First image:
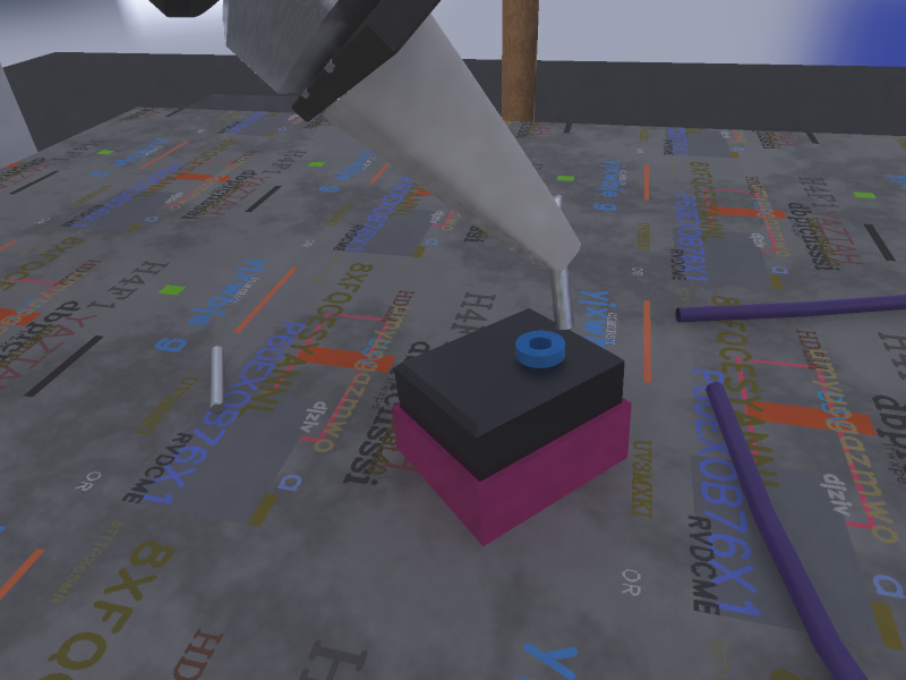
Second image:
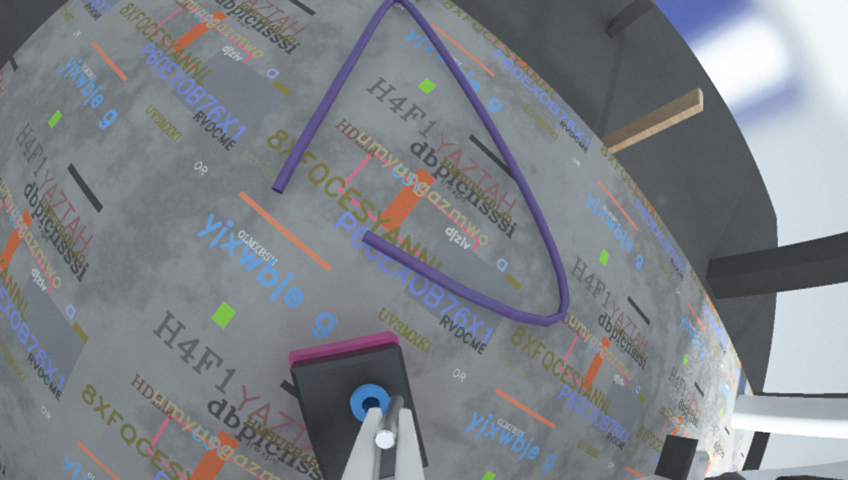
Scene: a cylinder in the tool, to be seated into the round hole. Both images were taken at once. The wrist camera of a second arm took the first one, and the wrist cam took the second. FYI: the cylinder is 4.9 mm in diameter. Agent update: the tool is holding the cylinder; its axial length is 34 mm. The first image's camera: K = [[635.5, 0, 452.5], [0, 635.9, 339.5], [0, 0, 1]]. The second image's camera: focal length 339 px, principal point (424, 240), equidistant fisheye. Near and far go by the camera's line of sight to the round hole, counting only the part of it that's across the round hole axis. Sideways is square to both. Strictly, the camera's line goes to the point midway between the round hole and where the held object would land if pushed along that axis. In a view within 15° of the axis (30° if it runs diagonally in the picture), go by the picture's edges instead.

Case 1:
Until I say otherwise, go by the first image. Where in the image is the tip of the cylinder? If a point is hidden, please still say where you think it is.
(564, 328)

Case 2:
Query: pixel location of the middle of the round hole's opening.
(540, 343)

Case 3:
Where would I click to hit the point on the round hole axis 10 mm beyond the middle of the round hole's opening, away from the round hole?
(539, 310)

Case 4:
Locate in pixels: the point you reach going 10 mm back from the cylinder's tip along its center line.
(561, 291)

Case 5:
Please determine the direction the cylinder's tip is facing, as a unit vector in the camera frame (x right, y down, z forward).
[0.14, 0.95, 0.27]

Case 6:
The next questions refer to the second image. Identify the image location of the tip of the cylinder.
(396, 401)

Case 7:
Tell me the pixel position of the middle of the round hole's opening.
(371, 405)

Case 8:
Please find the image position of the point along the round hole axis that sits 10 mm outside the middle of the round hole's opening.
(375, 415)

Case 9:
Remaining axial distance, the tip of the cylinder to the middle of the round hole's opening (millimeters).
7.1 mm

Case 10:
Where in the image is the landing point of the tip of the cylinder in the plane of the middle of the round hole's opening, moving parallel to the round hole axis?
(392, 395)

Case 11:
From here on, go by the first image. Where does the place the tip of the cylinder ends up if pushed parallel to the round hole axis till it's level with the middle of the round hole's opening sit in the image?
(564, 352)

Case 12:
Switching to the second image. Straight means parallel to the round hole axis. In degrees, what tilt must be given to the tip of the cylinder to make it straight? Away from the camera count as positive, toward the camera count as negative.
-8.6°

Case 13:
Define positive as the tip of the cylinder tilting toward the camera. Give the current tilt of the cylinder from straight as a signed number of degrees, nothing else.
-8.6

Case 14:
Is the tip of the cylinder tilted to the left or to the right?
The tip is tilted to the right.

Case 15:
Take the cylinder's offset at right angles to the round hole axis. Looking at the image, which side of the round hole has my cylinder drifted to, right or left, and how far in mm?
Right, 8.0 mm

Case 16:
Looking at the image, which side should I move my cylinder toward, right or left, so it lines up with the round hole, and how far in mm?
Left, 8.0 mm

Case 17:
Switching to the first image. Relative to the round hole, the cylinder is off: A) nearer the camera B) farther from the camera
A

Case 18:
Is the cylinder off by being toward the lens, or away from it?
Toward the lens, 4.7 mm.
